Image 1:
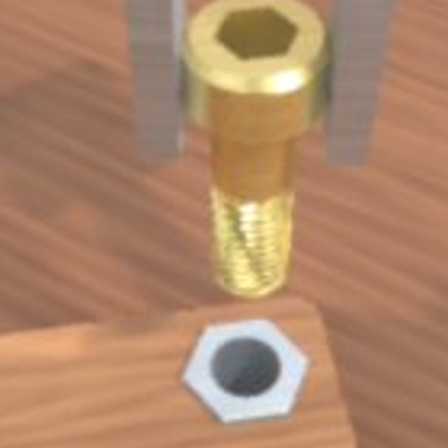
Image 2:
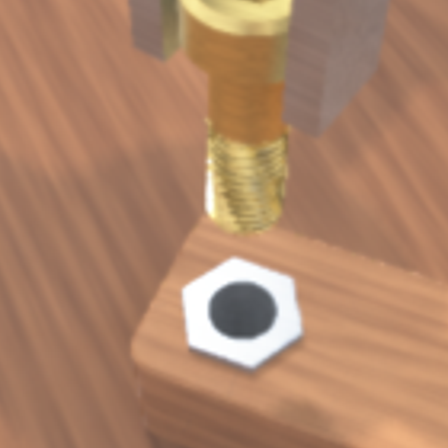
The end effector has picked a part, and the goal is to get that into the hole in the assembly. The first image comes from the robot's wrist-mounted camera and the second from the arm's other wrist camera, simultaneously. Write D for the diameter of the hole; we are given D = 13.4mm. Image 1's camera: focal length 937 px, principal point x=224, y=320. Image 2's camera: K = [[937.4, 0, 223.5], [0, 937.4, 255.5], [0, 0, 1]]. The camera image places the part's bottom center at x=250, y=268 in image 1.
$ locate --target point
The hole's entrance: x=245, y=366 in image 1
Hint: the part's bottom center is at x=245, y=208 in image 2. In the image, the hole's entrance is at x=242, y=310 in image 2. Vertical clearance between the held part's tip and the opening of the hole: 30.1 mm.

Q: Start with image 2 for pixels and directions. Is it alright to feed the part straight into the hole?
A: Yes. It's lined up and straight, so push it straight in.

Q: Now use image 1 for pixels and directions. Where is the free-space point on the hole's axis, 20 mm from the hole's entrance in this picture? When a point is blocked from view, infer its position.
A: x=247, y=303

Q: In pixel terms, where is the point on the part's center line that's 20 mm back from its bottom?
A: x=252, y=182

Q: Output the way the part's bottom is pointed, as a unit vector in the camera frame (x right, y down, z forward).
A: [0.01, 0.58, 0.82]

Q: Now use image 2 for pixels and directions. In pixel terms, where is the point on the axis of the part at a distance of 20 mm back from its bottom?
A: x=248, y=122

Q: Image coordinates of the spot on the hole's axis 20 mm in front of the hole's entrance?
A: x=243, y=247

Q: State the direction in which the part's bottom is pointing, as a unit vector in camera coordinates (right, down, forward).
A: [0.00, 0.57, 0.82]

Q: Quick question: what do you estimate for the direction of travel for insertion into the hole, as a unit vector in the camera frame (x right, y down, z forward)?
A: [0.00, 0.57, 0.82]

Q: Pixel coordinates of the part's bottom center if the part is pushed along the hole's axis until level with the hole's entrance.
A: x=242, y=307

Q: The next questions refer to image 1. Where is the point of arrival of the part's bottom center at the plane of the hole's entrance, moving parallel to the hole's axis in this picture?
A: x=246, y=368
